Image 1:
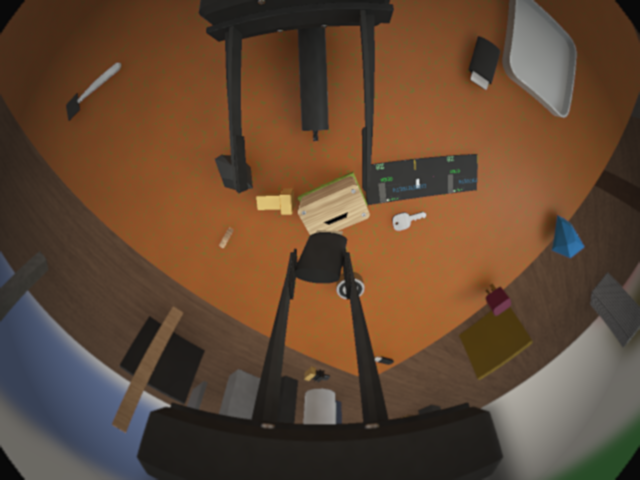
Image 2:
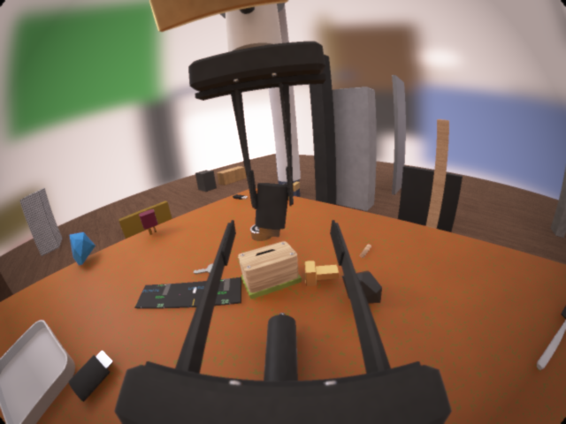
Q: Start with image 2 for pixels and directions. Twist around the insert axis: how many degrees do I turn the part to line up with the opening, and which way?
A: 22.7°, counterclockwise
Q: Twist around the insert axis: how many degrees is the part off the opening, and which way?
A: 22.7°, clockwise
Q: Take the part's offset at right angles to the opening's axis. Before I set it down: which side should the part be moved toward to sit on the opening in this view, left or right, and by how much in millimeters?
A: Left, 7 millimeters
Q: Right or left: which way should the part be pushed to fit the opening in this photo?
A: It should be pushed to the left.
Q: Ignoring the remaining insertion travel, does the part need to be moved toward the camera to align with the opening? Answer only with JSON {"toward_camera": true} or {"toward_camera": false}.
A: {"toward_camera": true}
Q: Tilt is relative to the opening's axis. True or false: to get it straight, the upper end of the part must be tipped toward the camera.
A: True
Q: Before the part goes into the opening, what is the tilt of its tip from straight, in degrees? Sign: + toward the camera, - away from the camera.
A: +2.2°
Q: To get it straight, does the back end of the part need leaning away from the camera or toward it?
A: Toward the camera
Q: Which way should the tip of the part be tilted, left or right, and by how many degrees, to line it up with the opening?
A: Right, 11.0 degrees
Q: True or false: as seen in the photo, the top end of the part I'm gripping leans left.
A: False
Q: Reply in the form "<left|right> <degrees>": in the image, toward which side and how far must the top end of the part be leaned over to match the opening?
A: left 11.0
